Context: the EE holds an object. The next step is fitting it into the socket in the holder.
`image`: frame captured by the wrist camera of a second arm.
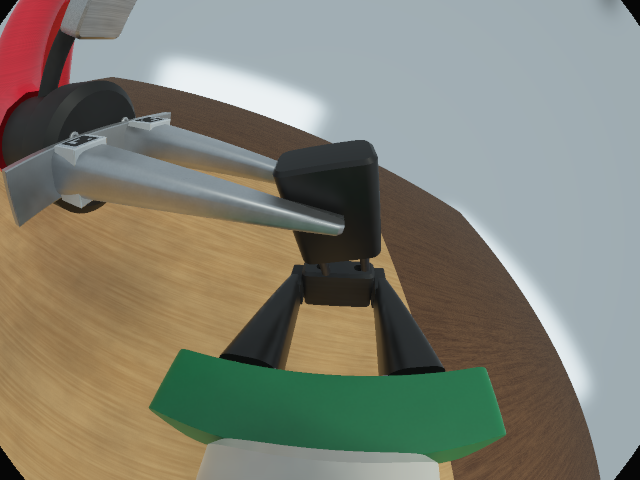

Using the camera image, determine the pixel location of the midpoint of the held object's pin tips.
(345, 270)

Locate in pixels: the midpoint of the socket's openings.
(340, 267)

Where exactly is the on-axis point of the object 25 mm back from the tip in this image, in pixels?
(339, 233)

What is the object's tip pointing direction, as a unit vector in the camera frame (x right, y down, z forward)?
[0.19, 0.71, 0.68]

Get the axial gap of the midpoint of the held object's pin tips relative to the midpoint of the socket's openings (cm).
0.2

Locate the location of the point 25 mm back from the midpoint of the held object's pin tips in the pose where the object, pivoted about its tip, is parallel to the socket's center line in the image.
(348, 225)

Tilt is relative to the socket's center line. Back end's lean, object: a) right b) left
b

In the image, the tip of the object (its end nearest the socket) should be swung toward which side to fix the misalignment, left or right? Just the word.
left

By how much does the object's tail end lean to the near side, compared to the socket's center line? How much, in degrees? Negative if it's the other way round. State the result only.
13.1

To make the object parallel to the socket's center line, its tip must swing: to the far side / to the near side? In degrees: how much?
13.1° to the near side

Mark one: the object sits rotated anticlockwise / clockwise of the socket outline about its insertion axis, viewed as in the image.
anticlockwise

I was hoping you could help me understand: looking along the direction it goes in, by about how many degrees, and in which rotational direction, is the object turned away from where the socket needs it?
3.0° counterclockwise

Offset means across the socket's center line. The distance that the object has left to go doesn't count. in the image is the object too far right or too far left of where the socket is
too far right

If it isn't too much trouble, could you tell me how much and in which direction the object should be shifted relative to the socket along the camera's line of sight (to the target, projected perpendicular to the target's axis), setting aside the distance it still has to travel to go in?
5 mm away from the camera

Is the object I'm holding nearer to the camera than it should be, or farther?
It's nearer than it should be.
